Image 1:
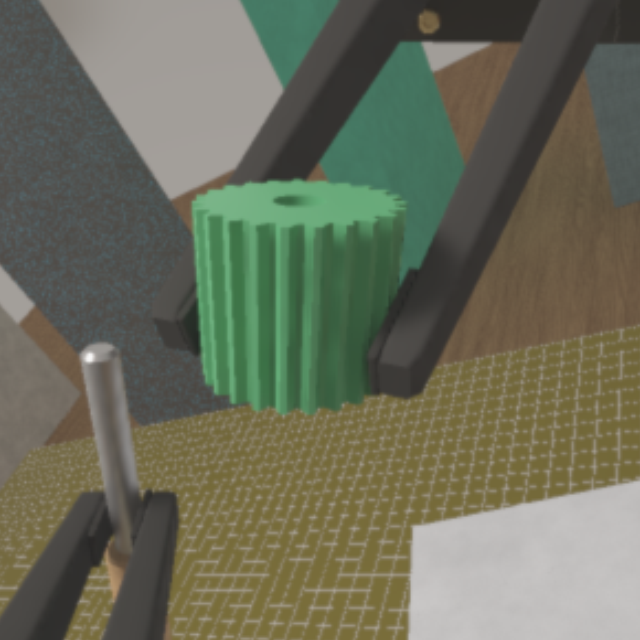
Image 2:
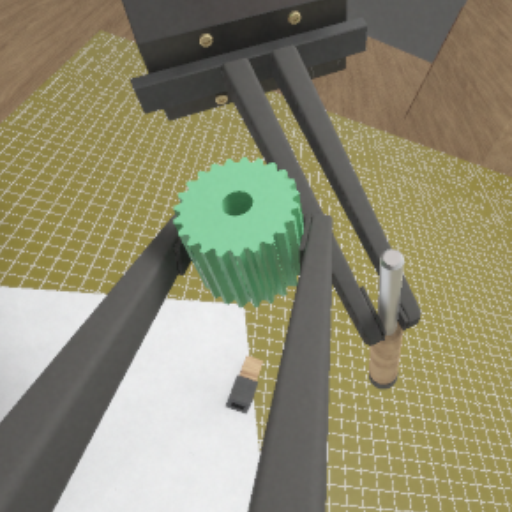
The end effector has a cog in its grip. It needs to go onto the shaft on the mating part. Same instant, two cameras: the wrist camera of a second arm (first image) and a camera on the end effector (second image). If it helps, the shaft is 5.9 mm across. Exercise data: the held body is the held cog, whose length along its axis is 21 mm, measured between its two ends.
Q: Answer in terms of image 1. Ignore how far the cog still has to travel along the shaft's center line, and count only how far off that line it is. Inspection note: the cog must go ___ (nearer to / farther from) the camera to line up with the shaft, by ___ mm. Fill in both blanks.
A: Farther from, 16.4 mm
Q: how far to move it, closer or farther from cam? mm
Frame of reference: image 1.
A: farther, 16.4 mm
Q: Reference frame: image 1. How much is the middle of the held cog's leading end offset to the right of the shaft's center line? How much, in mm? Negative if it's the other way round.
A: 27.6
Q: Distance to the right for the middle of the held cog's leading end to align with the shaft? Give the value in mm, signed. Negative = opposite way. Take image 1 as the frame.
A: -27.6
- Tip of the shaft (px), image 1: (99, 348)
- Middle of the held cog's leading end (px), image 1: (295, 369)
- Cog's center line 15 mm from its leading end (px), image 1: (297, 256)
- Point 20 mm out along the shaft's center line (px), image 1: (76, 210)
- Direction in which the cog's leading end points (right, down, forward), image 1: [0.00, 0.82, 0.57]
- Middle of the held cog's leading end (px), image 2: (254, 258)
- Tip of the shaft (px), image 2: (392, 257)
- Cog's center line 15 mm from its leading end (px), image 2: (243, 221)
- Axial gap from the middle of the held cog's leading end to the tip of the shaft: 2.4 mm
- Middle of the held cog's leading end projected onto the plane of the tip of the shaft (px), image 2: (256, 263)
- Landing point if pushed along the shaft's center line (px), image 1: (295, 385)
